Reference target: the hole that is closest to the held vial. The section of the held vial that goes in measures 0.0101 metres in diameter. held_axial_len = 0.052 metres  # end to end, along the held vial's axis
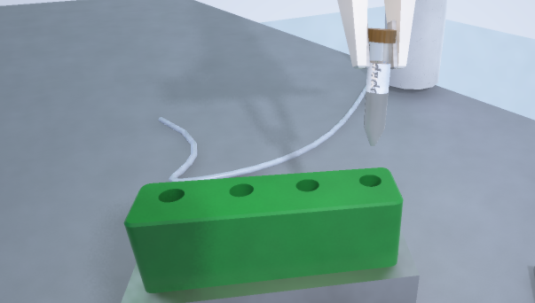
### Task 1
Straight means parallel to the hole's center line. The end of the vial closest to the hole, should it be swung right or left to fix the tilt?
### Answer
It should be swung right.

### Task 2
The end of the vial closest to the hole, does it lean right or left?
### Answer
It leans left.

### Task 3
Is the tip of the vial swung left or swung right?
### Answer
It's swung left.

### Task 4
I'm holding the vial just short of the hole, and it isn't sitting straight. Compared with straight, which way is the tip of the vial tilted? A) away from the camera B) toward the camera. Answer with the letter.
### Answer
B

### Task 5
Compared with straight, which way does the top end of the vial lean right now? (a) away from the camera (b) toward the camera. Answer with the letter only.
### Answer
a

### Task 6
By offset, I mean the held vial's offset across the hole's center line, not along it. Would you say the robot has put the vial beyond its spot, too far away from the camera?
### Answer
Yes

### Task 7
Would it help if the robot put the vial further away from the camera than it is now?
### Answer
No

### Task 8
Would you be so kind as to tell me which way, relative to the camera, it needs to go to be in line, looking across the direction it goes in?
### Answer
Toward the camera
